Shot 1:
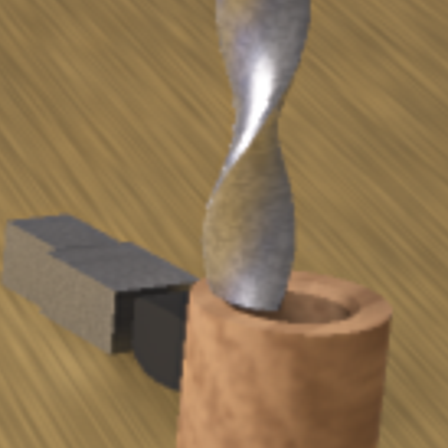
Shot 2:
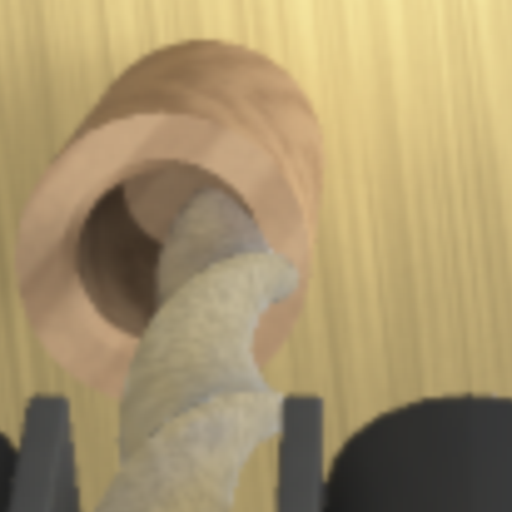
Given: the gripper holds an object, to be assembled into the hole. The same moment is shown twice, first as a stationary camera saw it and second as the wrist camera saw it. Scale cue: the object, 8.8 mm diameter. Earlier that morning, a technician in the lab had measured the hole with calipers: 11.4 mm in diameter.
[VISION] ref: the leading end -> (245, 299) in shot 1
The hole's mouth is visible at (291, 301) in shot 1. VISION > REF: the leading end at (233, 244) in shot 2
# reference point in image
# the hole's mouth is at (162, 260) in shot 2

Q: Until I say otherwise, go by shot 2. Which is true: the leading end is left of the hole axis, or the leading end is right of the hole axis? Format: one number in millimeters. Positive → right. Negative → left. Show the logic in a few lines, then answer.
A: Leading end at (233, 244), hole at (162, 260)
Gap along the axis ≈ 0.4 mm
Pushed straight in, it lands at (234, 243)
Its miss has a component of 71.2 px right
Scale that way ≈ 15.44 px/mm
Offset = 71.2 / 15.44 = 4.6 mm
So: +4.6
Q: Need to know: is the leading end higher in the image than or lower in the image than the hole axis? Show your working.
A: Leading end at (233, 244), hole at (162, 260)
Gap along the axis ≈ 0.4 mm
Pushed straight in, it lands at (234, 243)
Its miss has a component of 16.8 px up in the image
Scale that way ≈ 15.33 px/mm
Offset = 16.8 / 15.33 = 1.1 mm
So: higher
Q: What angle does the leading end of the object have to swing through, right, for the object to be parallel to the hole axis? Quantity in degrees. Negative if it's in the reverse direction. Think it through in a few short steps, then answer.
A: Leading end at (233, 244)
30 mm back along its center line: (203, 419)
If it were straight, that would be at (191, 386)
The difference has a component of 11.8 px right
At about 19.67 px/mm, that's 11.8 / 19.67 = 0.6 mm
Its rear end leans asin(0.6 / 30) = 1° that way, so its leading end points left
So: +1
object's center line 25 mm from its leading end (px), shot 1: (261, 37)
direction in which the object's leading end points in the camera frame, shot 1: [-0.06, 0.97, 0.24]
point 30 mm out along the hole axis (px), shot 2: (102, 405)
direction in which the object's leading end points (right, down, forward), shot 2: [-0.02, -0.09, 1.00]
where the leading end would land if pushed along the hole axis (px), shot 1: (244, 303)
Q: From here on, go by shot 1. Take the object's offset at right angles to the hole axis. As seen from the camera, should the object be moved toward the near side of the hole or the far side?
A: far
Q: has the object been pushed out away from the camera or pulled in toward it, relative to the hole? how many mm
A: pulled in toward the camera, 2.0 mm
